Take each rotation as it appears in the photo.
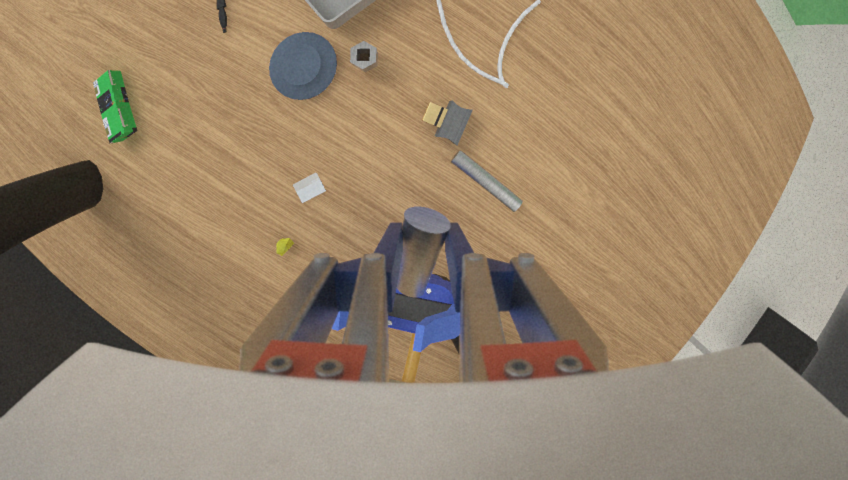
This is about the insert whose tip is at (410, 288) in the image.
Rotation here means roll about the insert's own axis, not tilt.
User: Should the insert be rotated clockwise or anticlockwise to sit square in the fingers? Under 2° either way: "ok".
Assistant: Anticlockwise
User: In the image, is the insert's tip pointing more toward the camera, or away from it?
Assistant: Away
